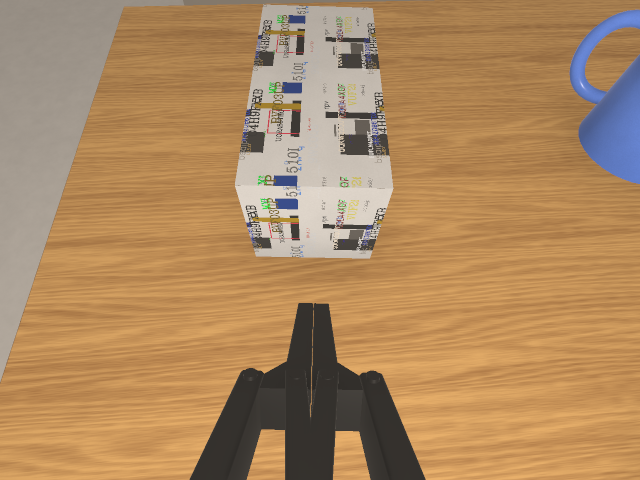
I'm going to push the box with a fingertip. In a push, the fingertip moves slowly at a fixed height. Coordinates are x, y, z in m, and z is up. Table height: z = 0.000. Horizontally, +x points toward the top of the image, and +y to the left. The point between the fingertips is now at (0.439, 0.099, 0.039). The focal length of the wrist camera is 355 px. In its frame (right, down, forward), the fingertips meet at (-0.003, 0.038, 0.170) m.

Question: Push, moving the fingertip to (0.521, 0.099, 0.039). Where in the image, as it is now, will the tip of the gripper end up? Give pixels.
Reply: (314, 183)

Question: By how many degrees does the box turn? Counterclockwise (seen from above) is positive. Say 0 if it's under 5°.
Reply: 0

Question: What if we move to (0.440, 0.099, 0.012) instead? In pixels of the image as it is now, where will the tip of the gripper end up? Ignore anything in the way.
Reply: (312, 332)
